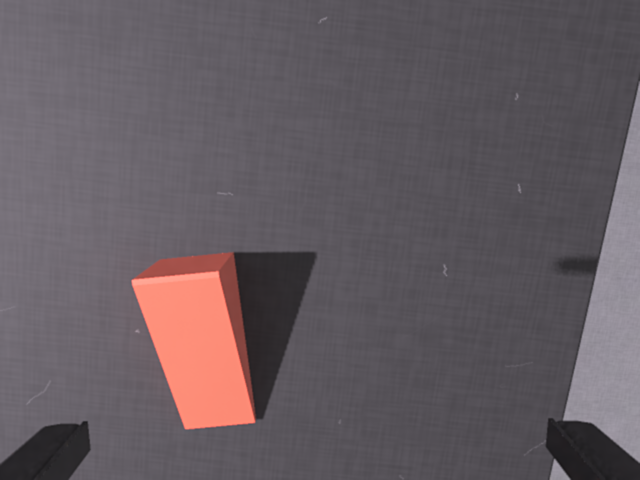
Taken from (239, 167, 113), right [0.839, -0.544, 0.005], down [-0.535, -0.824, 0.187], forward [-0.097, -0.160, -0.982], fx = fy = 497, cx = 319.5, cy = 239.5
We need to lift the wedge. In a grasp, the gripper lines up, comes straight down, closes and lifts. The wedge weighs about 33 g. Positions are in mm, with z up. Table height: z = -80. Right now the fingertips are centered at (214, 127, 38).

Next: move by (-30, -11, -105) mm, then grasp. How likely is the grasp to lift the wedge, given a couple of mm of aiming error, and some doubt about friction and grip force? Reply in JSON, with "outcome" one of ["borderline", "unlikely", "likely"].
{"outcome": "unlikely"}

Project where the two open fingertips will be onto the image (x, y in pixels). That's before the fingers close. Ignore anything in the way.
(169, 338) and (368, 337)
